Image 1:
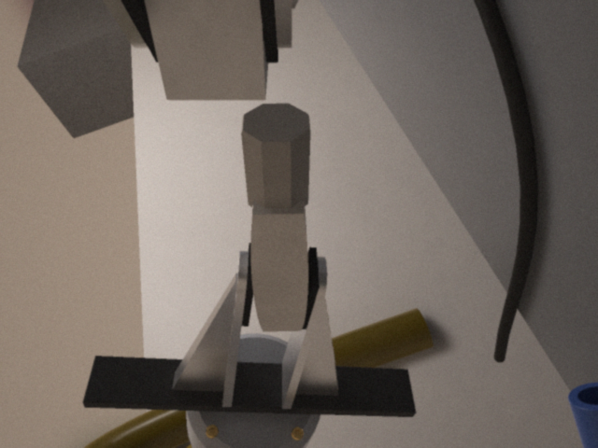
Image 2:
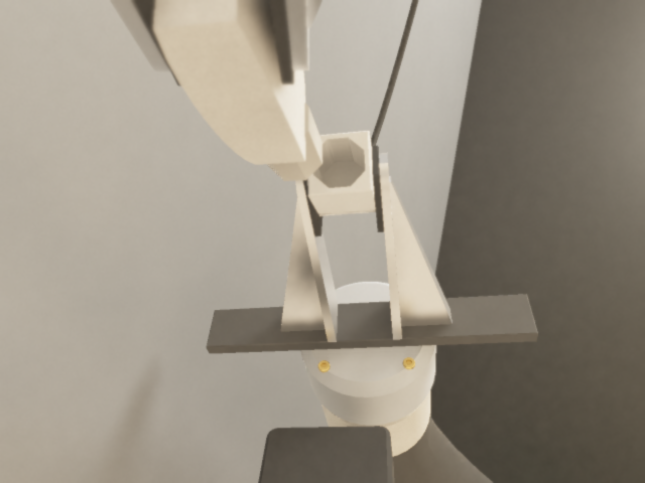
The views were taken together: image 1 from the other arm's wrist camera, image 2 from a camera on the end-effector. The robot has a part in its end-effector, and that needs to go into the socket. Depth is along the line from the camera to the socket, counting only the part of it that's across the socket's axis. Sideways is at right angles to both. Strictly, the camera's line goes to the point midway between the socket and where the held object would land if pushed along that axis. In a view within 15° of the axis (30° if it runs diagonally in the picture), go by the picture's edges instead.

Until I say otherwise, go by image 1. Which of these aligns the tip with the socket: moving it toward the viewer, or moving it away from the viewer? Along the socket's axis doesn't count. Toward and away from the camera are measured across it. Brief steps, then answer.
Image 1: tip at (275, 121), socket at (221, 75)
Image 2: tip at (295, 155), socket at (338, 162)
Let g be the gap along the axis, d the offset away from image 1's camera, and s the offset to the right in image 1
s ≈ 10.3 mm
In image 1 it looks 10.2 mm out along the axis: 0.87 g - 0.5 d + 0.03 s = 10.2
In image 2 it looks 5.3 mm out along the axis: 0.37 g + 0.87 d + 0.32 s = 5.3
Solving: g = 10.2 mm, d = -2.0 mm
Answer: away
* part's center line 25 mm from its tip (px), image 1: (278, 205)
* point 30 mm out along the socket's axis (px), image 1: (235, 187)
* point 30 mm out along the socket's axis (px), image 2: (323, 115)
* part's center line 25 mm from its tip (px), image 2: (274, 114)
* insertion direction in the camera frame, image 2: [0.15, 0.21, 0.97]
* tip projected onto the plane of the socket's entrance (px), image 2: (302, 169)
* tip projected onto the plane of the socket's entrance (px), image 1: (274, 78)
